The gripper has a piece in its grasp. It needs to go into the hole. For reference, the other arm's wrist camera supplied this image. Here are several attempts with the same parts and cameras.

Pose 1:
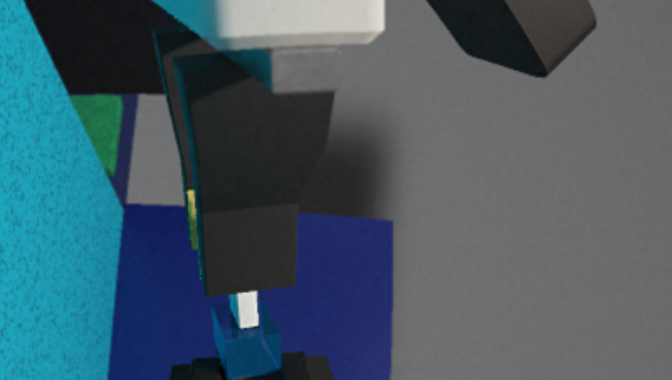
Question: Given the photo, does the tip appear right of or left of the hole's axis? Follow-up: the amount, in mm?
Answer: 0.0 mm

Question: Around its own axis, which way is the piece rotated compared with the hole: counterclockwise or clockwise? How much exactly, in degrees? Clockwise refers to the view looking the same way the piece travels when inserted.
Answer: 0 degrees

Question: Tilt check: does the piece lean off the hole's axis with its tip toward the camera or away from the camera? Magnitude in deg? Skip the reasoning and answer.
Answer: away, 1 degree

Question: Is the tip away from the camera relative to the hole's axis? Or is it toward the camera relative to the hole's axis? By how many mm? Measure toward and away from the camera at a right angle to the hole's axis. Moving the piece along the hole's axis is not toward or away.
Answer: 0.0 mm

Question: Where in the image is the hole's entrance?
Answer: (244, 318)

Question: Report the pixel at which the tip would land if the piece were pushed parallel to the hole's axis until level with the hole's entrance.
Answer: (244, 318)

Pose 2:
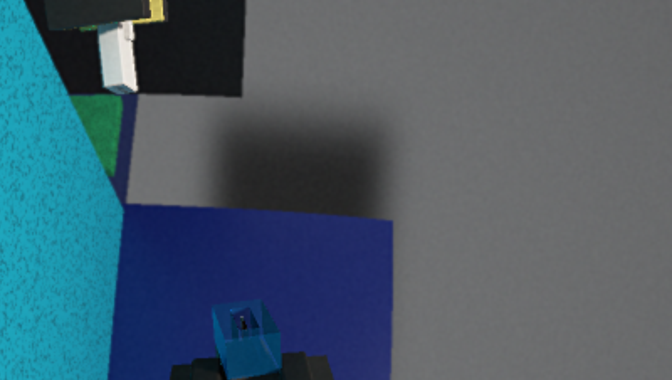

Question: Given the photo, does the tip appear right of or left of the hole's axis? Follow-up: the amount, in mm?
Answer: left, 24.6 mm

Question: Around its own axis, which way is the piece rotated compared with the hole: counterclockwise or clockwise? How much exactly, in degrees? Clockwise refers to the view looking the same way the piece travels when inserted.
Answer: clockwise, 13 degrees

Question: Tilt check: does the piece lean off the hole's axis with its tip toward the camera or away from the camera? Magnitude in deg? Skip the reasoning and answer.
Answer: toward, 13 degrees

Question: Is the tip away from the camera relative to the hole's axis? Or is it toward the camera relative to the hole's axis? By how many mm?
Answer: toward, 1.6 mm

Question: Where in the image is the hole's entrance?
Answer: (244, 318)

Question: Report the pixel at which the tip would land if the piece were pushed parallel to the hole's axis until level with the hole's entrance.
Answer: (150, 329)

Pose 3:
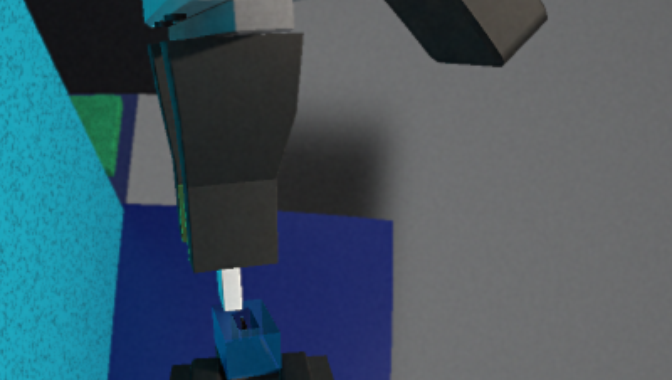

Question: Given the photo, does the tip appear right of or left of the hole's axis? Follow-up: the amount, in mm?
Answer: left, 3.5 mm

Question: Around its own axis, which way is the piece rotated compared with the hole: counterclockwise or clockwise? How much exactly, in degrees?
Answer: clockwise, 3 degrees

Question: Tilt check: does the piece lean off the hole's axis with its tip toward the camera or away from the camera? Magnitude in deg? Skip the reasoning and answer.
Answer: toward, 1 degree

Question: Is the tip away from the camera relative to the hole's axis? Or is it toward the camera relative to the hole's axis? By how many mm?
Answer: away, 10.6 mm

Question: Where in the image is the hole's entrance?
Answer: (244, 318)

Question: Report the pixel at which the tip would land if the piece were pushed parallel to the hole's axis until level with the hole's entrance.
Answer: (230, 302)
